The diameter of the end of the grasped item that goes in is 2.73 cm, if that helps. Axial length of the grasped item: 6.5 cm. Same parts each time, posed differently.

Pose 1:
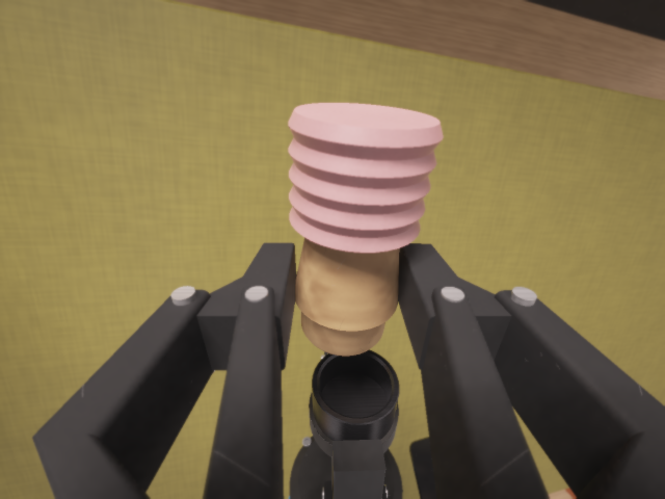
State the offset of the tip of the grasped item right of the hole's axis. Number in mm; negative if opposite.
-5.8
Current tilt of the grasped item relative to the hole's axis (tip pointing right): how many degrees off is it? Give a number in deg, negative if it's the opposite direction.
-3
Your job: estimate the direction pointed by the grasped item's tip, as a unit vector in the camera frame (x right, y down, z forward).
[-0.07, 0.84, 0.54]
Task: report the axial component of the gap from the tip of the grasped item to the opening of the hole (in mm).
29.4 mm

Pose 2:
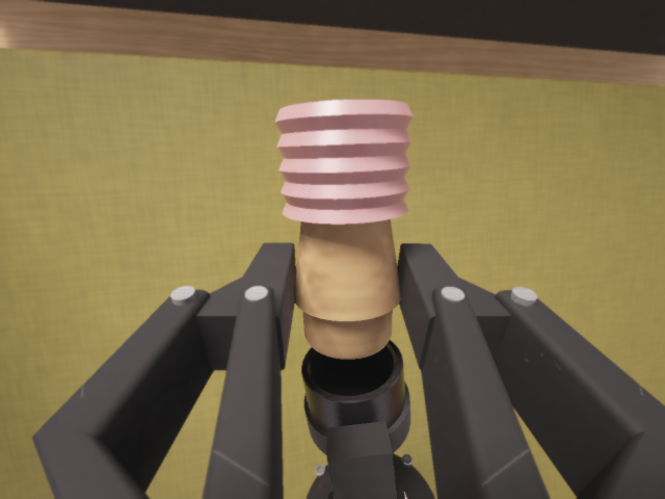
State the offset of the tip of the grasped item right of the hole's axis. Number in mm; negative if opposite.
0.0
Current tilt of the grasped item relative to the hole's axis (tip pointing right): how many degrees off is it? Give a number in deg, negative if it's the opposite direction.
-6
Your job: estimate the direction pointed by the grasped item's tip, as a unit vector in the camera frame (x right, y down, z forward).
[0.03, 0.95, 0.32]
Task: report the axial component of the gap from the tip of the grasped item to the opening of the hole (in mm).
10.9 mm

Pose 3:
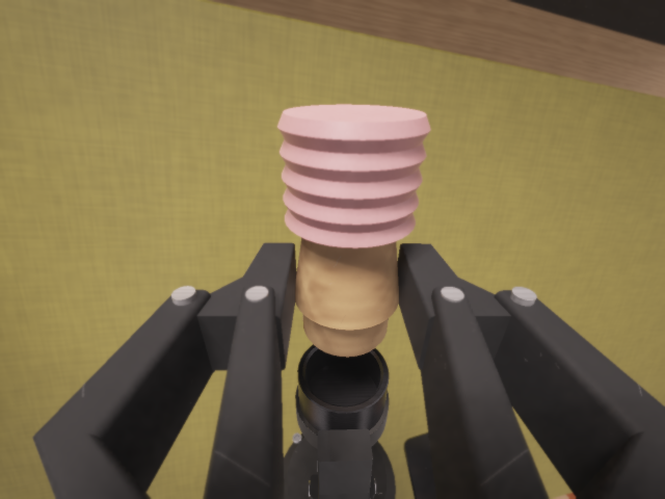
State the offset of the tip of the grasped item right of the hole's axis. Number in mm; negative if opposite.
0.0
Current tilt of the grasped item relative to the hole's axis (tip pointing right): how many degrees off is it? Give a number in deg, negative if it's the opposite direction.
0
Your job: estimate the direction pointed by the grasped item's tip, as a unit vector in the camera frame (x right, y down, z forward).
[-0.01, 0.86, 0.51]
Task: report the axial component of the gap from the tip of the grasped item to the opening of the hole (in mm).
21.6 mm

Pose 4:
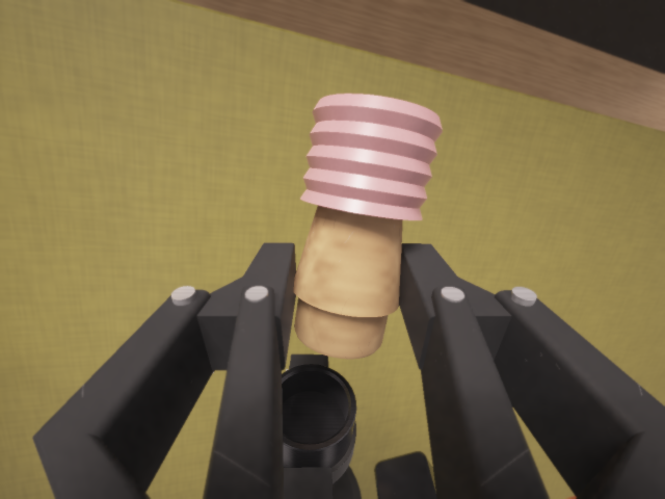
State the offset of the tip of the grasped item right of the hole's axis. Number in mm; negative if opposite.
7.2
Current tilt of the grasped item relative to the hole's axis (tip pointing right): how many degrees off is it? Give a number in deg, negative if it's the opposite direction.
-5
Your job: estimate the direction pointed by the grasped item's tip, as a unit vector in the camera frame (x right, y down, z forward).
[-0.16, 0.96, 0.22]
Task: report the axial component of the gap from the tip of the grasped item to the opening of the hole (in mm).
33.1 mm

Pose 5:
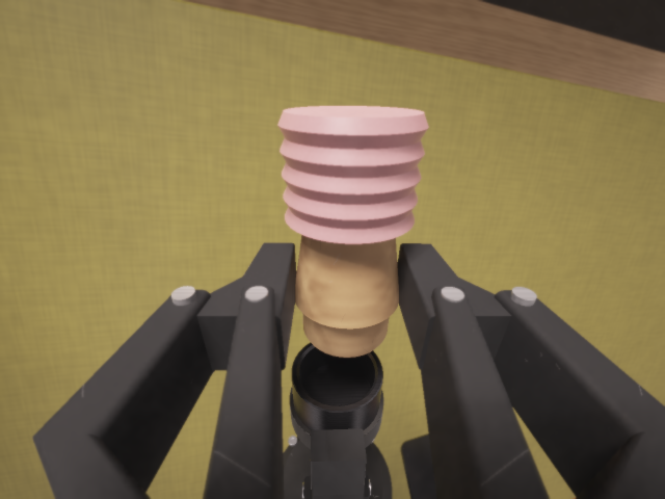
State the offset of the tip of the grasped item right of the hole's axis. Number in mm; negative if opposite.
2.2
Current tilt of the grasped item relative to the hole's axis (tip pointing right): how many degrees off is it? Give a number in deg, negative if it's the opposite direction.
0
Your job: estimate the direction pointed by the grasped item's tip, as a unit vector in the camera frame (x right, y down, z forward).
[-0.01, 0.88, 0.48]
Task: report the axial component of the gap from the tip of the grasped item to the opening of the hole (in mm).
21.0 mm

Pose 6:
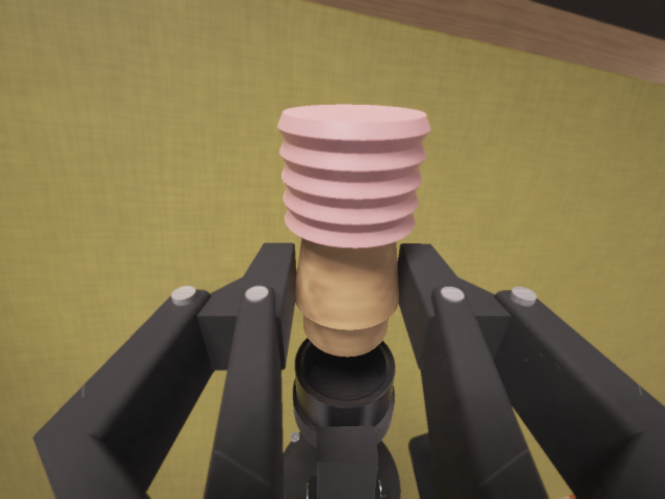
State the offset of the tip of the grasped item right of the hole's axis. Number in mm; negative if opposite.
-0.4
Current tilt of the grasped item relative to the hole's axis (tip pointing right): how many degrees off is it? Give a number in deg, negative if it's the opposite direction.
0
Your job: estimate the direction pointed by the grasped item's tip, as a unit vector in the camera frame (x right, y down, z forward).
[-0.01, 0.86, 0.51]
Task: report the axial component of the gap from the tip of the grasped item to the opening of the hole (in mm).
10.5 mm

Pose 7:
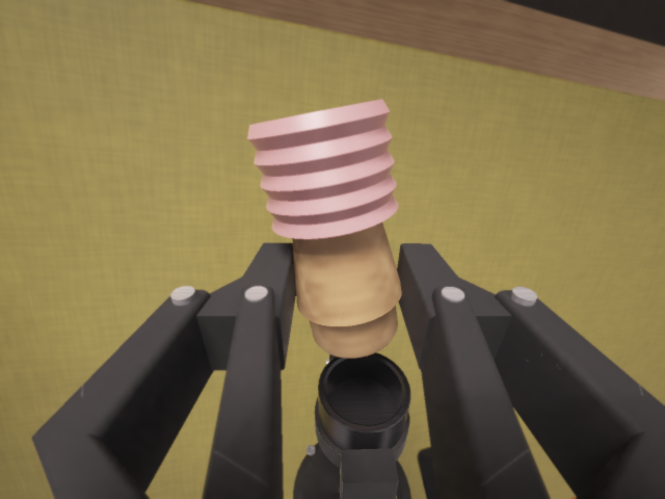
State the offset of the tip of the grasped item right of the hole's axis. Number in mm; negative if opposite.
-4.6
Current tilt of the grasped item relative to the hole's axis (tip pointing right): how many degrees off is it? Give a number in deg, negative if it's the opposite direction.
11
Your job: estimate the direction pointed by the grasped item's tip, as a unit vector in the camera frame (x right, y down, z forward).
[0.17, 0.90, 0.41]
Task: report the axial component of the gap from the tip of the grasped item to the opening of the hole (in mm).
26.4 mm

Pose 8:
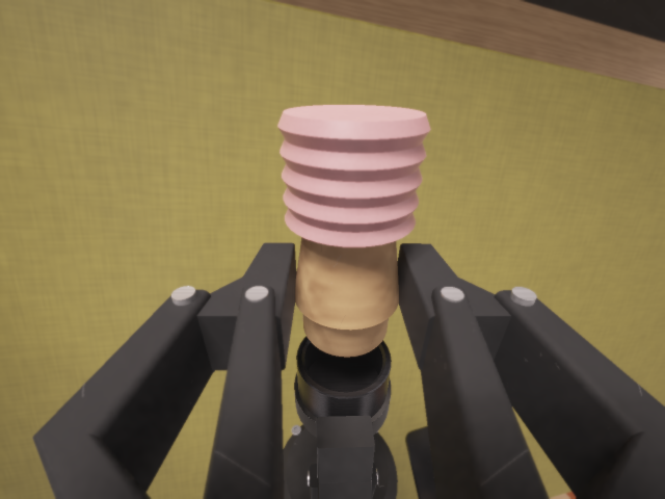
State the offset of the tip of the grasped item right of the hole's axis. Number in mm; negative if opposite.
0.0
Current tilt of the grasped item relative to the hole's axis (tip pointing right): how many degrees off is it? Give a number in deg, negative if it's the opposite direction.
0
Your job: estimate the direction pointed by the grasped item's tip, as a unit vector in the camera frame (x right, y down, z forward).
[-0.01, 0.86, 0.50]
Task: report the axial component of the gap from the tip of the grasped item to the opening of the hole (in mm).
13.9 mm
